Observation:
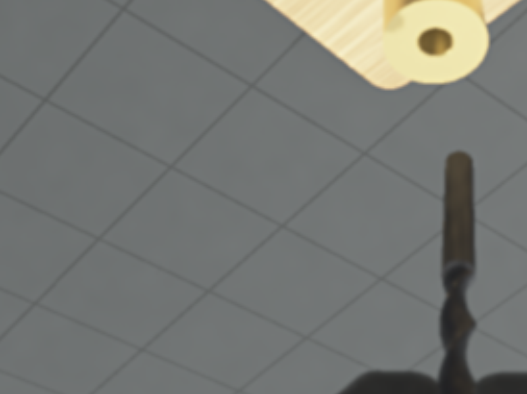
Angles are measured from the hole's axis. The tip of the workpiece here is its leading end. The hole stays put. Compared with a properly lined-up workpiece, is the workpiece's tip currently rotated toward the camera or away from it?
The tip is rotated 18° away from the camera.

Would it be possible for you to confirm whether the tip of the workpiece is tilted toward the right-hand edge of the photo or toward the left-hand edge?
It is tilted toward the right-hand edge.

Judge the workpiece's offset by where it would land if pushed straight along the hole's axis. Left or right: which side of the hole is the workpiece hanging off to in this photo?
right

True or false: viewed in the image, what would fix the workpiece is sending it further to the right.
False

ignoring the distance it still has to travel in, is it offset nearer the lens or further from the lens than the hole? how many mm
further from the lens, 3 mm

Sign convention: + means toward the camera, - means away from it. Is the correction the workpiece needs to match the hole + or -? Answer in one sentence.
The correction is +.
